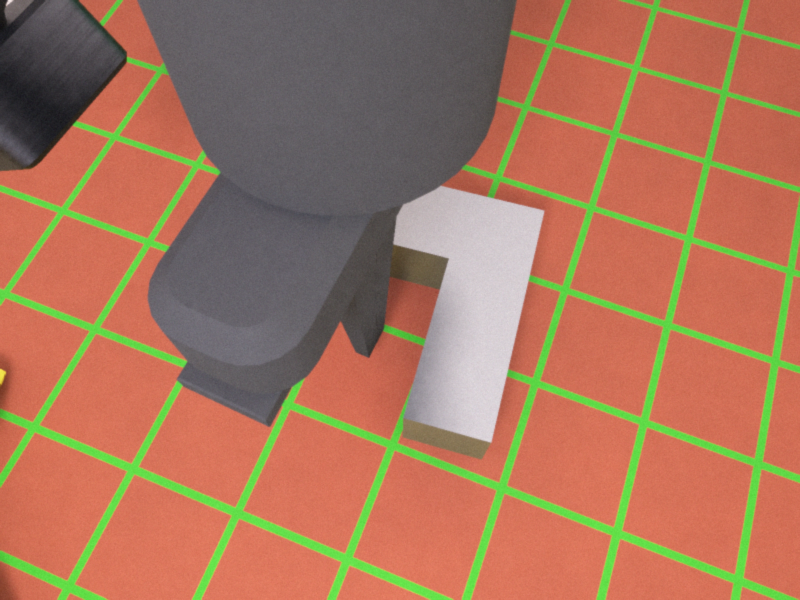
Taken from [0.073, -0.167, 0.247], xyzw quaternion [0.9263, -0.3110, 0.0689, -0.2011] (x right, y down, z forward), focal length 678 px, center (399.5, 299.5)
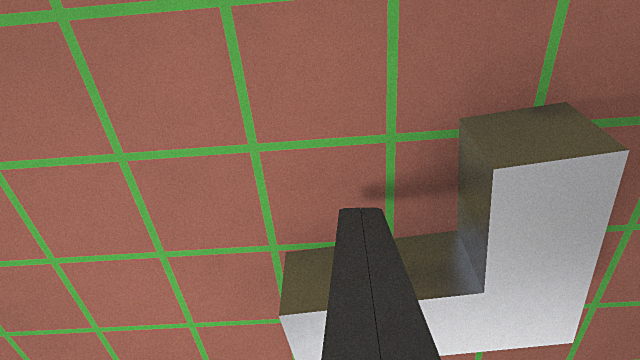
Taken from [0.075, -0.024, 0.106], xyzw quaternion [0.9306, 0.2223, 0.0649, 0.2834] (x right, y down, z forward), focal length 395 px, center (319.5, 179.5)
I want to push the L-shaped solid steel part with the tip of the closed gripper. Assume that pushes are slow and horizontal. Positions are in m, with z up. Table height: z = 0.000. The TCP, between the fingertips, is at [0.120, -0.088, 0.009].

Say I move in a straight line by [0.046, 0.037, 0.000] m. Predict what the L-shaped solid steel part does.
It slides, and turns clockwise by about 30° (seen from above).
